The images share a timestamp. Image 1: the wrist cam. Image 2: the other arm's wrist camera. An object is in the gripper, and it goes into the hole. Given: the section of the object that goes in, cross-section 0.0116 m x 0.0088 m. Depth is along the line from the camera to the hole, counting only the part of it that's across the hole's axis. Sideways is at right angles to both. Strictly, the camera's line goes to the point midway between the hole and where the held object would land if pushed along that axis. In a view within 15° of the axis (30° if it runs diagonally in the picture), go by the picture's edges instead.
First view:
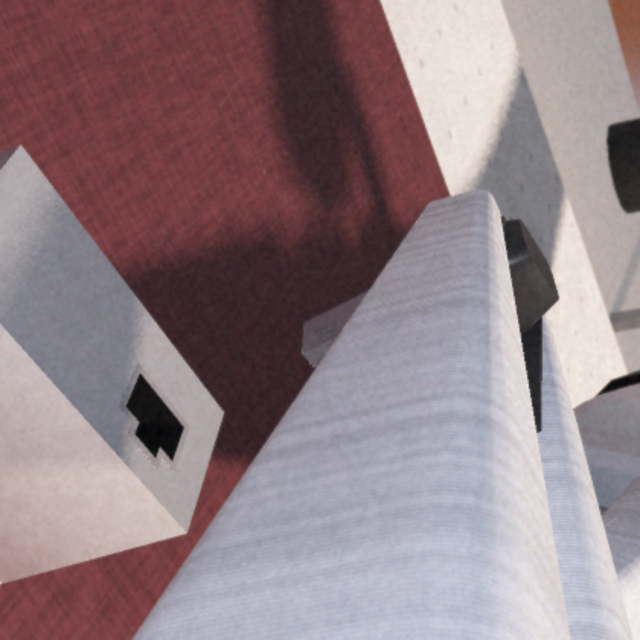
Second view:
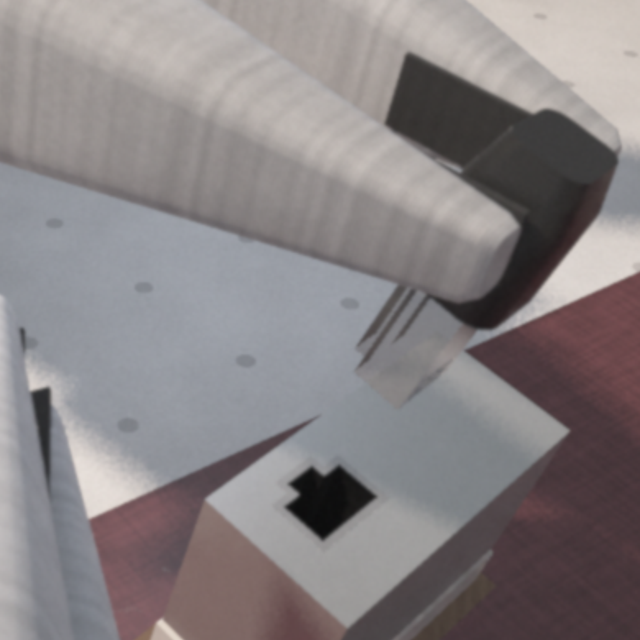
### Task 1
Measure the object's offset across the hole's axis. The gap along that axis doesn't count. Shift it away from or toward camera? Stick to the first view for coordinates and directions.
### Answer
Toward

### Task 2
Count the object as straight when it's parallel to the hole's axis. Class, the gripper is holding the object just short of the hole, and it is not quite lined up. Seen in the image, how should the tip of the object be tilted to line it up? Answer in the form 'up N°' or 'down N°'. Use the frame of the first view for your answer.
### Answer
up 10°

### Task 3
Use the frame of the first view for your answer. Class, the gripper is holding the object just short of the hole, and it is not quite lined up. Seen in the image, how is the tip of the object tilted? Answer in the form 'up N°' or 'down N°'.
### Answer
down 10°

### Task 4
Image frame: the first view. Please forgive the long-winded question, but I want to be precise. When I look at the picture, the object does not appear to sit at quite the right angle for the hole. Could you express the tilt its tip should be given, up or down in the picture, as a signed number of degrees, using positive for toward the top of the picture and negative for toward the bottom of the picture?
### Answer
+10°

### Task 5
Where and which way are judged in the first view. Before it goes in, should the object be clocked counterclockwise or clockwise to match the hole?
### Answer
clockwise
